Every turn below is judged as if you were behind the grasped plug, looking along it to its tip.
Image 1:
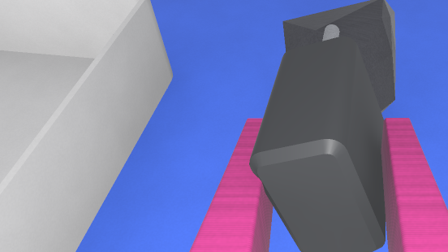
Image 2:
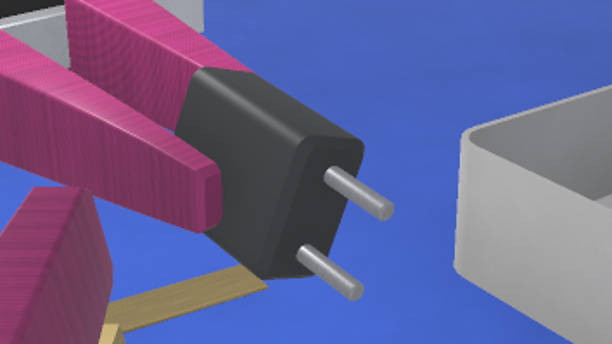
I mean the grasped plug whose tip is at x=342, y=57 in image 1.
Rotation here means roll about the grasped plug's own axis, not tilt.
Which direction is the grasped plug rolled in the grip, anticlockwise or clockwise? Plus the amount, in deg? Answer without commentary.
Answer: Anticlockwise, 19°
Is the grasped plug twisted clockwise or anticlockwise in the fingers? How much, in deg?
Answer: Anticlockwise, 19°
